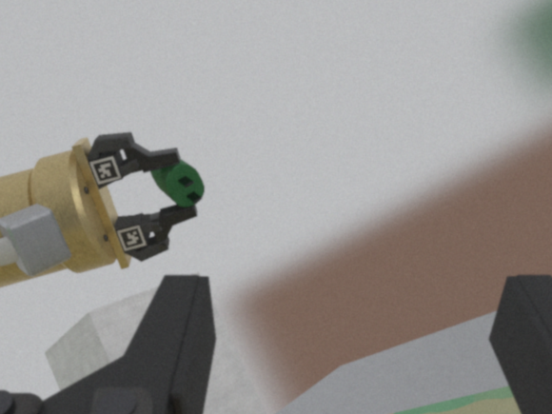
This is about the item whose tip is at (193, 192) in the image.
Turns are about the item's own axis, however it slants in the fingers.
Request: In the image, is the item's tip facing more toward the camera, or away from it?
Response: toward
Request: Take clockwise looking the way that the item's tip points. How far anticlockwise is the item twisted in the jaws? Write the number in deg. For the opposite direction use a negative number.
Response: -11
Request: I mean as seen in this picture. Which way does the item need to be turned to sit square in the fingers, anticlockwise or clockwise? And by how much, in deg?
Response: clockwise, 11°
